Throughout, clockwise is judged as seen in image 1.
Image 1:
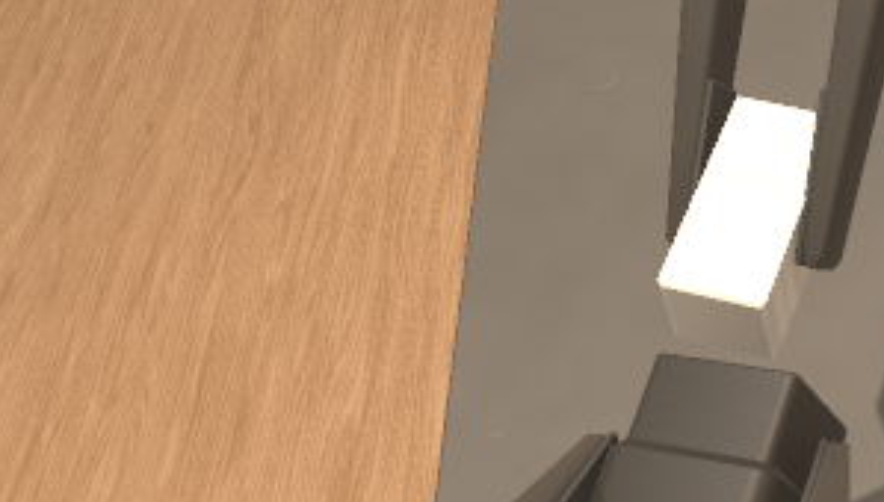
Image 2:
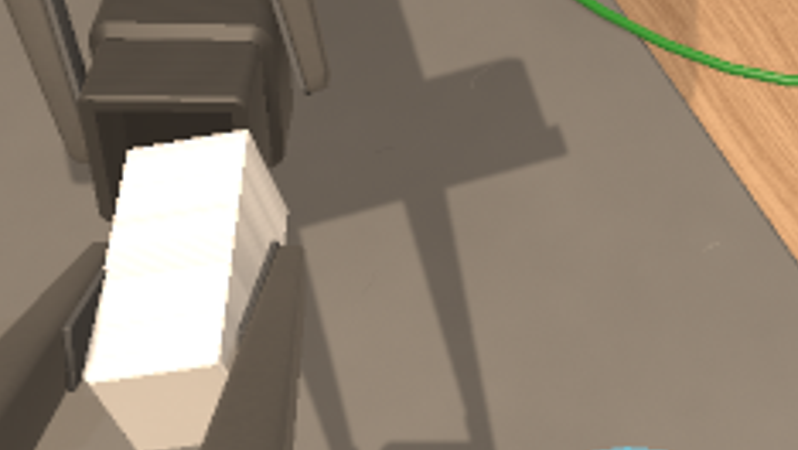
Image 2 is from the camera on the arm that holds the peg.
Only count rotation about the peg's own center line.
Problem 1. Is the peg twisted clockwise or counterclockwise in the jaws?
clockwise
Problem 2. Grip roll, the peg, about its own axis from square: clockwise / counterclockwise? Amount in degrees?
13 degrees clockwise
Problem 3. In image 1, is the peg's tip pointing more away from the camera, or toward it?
toward
